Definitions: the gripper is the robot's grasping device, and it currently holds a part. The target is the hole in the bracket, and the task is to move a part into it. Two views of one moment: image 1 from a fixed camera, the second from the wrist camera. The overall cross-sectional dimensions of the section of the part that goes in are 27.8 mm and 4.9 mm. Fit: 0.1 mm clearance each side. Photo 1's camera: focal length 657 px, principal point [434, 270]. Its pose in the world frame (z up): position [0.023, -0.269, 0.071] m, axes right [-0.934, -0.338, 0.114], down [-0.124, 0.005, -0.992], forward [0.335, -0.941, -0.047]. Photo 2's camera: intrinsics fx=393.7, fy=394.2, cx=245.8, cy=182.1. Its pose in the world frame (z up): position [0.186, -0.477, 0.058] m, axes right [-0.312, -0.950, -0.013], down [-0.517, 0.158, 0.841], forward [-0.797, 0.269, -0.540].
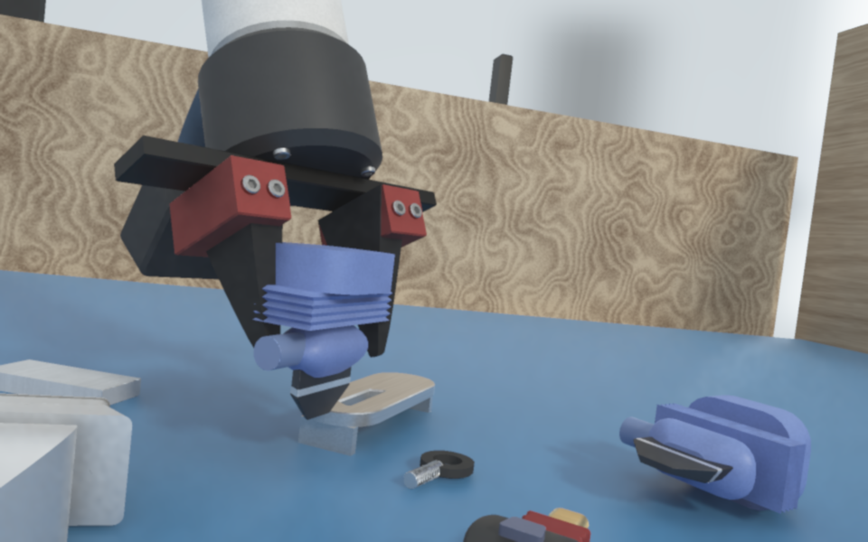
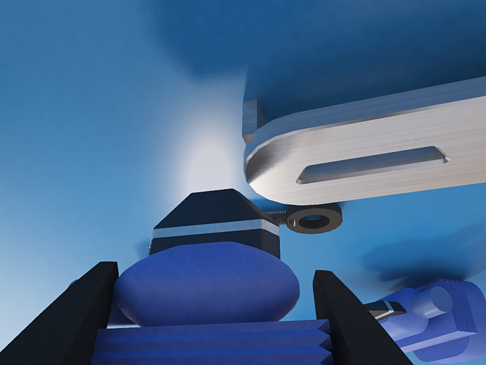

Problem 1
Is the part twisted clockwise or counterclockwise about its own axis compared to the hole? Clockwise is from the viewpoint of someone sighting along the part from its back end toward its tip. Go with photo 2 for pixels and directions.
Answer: Clockwise

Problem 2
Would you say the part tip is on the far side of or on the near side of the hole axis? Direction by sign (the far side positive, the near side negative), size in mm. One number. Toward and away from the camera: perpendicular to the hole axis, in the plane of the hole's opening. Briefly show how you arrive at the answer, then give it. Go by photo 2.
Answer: Photo 2: tip at [212, 192], hole at [369, 165]
Photo 1: tip at [316, 415], hole at [361, 396]
Let g be the gap along the axis, d the offset away from photo 2's camera, and s the offset to the right in photo 2
s ≈ -31.9 mm
In photo 2 it looks -0.3 mm out along the axis: 0.83 g + 0.54 d + 0.13 s = -0.3
In photo 1 it looks -13.2 mm across the axis (right is positive): 0.81 d + 0.59 s = -13.2
Solving: g = 0.1 mm, d = 6.9 mm
=> 6.9

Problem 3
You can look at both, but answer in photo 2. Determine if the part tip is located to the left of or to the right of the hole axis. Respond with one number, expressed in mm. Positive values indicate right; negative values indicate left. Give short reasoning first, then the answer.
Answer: Tip at [212, 192], hole at [369, 165]
Gap along the axis ≈ 0.1 mm
Pushed straight in, it lands at [212, 192]
Its miss has a component of 156.8 px left
Scale that way ≈ 4.91 px/mm
Offset = 156.8 / 4.91 = 31.9 mm
=> -31.9

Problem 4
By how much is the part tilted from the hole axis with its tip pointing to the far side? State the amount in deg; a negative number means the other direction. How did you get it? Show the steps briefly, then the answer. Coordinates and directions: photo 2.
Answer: If it were straight, the part would be seen about 59° from end-on
It's seen about 59° from end-on
Its back end leans 59 - 59 = 0°
=> 0
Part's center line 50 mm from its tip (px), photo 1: [333, 254]
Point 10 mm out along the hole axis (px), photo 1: [364, 368]
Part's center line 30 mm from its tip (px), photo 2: [202, 339]
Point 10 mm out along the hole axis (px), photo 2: [377, 211]
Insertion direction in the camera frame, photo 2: [0.01, -0.84, 0.54]
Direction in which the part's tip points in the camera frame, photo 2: [0.01, -0.84, 0.54]
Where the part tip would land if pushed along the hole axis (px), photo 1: [316, 416]
